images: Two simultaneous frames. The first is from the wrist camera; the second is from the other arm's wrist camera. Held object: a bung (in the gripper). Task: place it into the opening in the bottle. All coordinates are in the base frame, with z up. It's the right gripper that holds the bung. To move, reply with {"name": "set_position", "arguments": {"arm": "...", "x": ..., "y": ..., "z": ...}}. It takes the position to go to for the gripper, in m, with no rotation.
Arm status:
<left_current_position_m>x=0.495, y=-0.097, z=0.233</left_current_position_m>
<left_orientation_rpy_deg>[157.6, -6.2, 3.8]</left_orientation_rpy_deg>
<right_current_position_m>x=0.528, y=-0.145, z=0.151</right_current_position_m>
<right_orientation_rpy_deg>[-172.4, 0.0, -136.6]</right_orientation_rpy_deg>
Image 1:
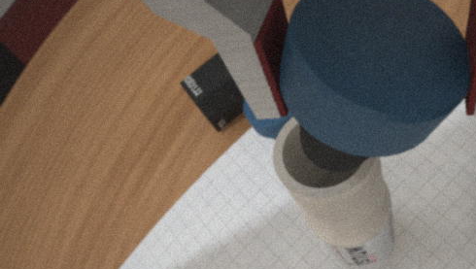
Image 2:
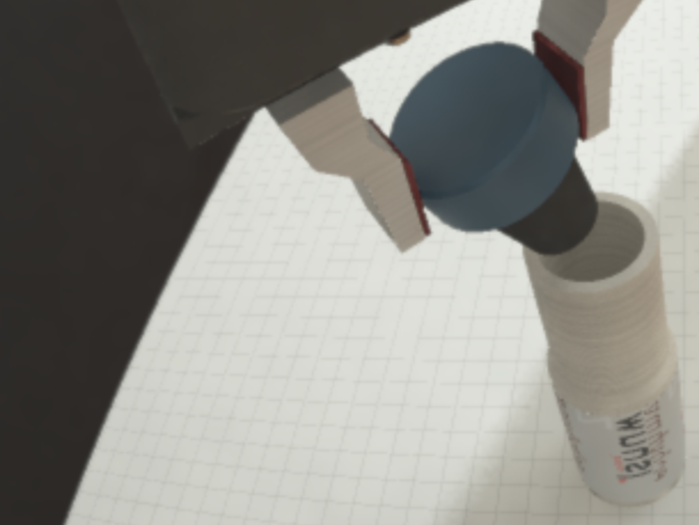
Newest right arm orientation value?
[-172.4, 0.0, -136.6]
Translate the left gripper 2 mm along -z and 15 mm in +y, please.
{"name": "set_position", "arguments": {"arm": "left", "x": 0.495, "y": -0.082, "z": 0.231}}
